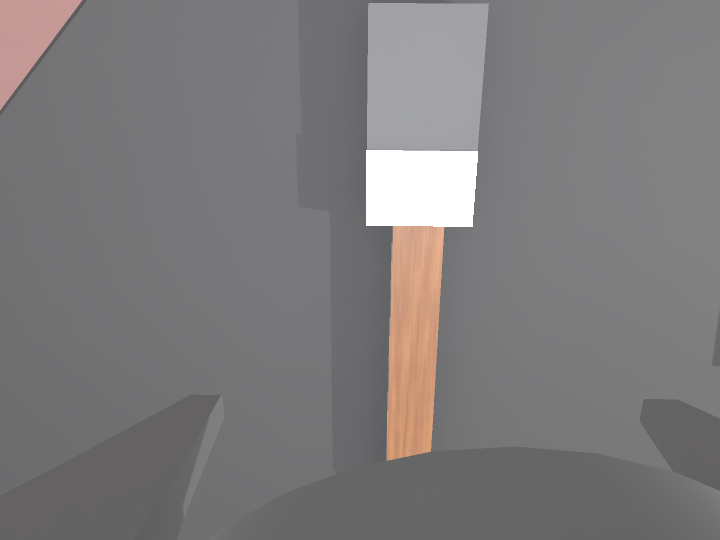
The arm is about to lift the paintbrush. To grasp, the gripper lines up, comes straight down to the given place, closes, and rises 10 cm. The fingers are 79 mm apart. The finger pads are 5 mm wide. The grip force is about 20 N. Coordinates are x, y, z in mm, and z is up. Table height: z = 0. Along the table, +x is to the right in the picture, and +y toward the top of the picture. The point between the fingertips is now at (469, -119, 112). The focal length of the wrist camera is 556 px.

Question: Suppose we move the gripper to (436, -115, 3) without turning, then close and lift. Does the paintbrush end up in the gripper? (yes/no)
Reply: no
